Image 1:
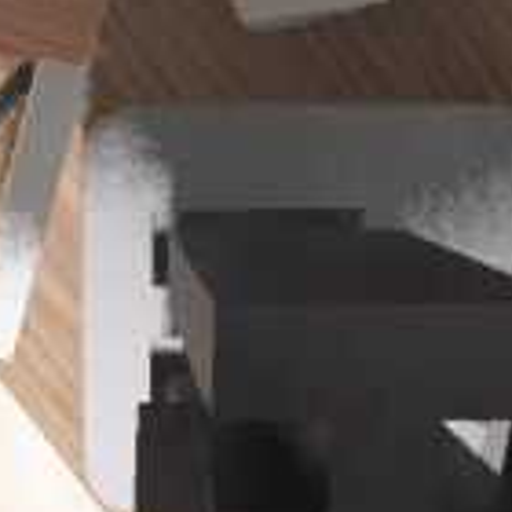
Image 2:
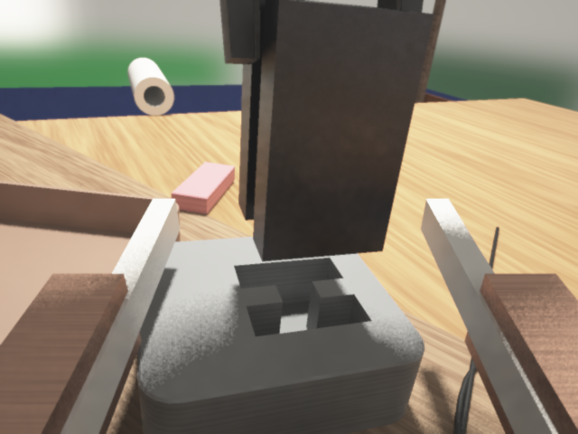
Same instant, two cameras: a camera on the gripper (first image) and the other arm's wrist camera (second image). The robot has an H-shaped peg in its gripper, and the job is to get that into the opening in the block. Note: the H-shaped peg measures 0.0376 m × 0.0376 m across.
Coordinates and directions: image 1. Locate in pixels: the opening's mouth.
(254, 312)
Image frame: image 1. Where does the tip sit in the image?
(280, 340)
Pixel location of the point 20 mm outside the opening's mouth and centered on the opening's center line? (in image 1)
(271, 335)
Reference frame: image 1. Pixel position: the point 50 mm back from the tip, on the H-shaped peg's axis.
(351, 431)
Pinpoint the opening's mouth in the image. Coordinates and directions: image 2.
(298, 291)
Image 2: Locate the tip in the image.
(305, 225)
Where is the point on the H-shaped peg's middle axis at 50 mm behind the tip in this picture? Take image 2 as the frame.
(323, 65)
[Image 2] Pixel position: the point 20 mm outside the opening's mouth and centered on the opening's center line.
(303, 243)
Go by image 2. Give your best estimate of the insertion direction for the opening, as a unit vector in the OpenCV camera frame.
[-0.09, 0.88, 0.46]
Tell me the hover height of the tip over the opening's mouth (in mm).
27.1 mm
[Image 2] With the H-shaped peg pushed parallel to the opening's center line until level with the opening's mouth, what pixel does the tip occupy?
(297, 292)
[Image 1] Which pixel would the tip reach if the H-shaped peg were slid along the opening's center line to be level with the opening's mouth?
(256, 309)
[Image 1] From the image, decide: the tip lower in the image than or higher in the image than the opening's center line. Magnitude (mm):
Higher, 0.7 mm
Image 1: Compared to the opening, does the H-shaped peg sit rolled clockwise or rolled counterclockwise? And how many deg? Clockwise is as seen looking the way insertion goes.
0.0 deg
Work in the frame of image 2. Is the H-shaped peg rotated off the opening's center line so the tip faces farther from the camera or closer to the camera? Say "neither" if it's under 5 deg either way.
neither
